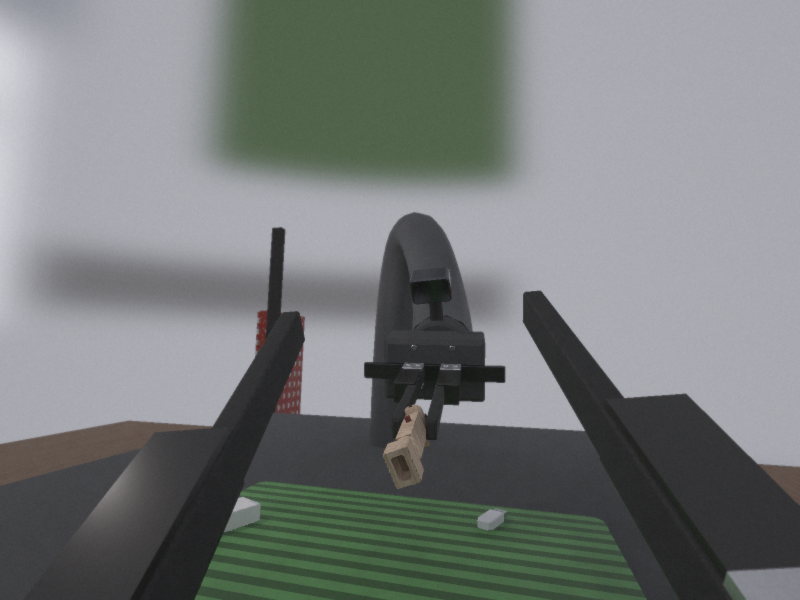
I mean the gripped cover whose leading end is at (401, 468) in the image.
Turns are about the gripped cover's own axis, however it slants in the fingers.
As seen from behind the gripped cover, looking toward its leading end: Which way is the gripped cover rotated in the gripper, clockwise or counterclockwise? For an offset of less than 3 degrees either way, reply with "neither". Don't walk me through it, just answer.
Clockwise
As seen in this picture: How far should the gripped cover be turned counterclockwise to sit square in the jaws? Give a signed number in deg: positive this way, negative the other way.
-22
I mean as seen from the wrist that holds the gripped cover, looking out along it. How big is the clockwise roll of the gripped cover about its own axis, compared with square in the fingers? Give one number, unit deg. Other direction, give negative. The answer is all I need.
22
